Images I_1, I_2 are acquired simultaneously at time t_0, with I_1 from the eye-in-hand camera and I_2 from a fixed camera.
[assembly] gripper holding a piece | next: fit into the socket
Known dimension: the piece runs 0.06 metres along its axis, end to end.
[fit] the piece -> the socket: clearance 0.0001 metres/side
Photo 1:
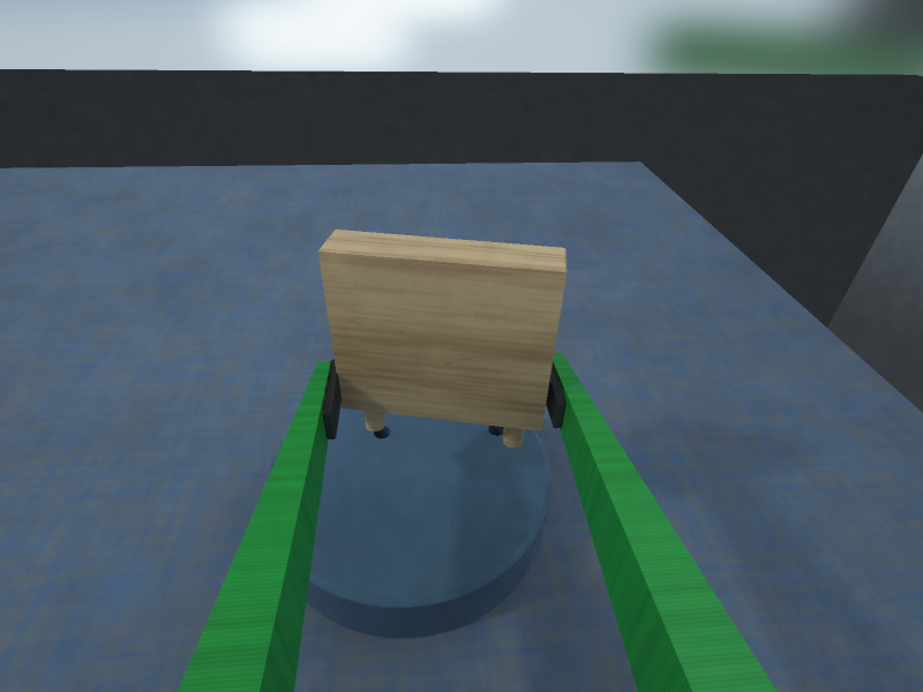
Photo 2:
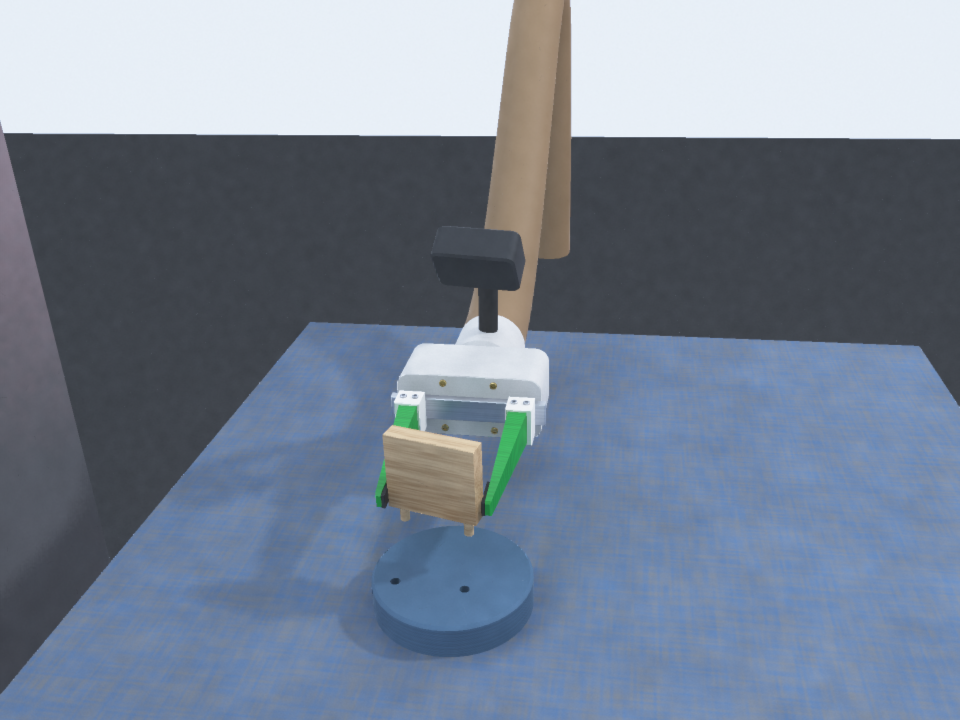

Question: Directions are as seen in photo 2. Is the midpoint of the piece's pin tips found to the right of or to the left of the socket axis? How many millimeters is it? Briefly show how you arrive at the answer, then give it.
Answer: Lower end at [436, 526], socket at [429, 585]
Gap along the axis ≈ 23.6 mm
Pushed straight in, it lands at [438, 559]
Its miss has a component of 10.5 px to the right
Scale that way ≈ 1.74 px/mm
Offset = 10.5 / 1.74 = 6.0 mm
Final answer: right, 6.0 mm
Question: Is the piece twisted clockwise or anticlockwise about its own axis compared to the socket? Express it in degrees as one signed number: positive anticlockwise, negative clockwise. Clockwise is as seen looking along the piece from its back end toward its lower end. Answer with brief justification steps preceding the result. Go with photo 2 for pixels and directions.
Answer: Across its lower end, its midline runs from [401, 518] to [473, 535]
Matched to the socket, that would run from [398, 522] to [475, 530]
So it's rolled about 11° clockwise
Final answer: -11
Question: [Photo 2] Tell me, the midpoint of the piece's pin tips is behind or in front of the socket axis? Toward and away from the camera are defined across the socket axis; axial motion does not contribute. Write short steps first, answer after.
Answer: Photo 2: lower end at [436, 526], socket at [429, 585]
Photo 1: lower end at [443, 434], socket at [439, 430]
Let g be the gap along the axis, d the offset away from photo 2's camera, and s the offset to the right in photo 2
s ≈ 6.1 mm
In photo 2 it looks 32.4 mm out along the axis: 0.78 g + 0.63 d = 32.4
In photo 1 it looks -0.9 mm out along the axis: 0.68 g - 0.7 d - 0.22 s = -0.9
Solving: g = 23.6 mm, d = 22.3 mm
Final answer: behind
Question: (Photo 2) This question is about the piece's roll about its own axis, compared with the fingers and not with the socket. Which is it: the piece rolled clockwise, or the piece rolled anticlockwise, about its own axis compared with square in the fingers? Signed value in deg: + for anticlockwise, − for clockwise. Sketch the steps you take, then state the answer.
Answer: Across its lower end, its midline runs from [401, 518] to [473, 535]
Square in the fingers, that would run from [398, 523] to [476, 529]
So it's rolled about 13° clockwise
Final answer: -13
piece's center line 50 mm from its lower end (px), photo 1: [443, 285]
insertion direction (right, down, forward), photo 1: [-0.02, 0.80, 0.60]
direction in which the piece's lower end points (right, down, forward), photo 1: [-0.02, 0.81, 0.58]
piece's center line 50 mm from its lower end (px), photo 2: [432, 453]
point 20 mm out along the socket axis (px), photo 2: [427, 556]
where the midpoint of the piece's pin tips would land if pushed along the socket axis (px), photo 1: [442, 484]
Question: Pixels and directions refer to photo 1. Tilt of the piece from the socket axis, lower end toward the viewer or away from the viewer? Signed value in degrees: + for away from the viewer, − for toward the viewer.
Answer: -1
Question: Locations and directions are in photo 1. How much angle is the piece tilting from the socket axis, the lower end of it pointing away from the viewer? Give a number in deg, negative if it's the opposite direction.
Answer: -1
